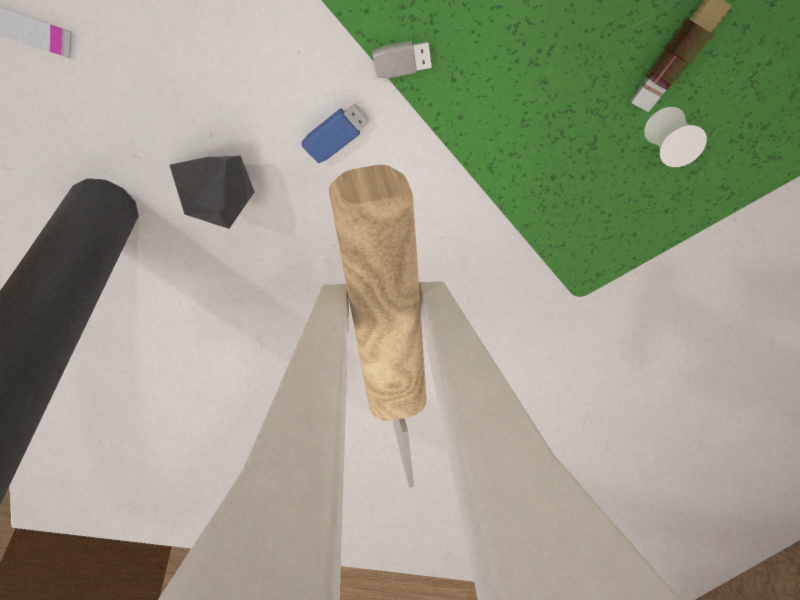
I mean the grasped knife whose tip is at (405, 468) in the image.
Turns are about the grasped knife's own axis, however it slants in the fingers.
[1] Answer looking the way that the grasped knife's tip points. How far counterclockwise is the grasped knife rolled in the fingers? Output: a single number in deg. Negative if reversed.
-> +9
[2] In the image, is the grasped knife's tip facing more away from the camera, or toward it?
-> Away
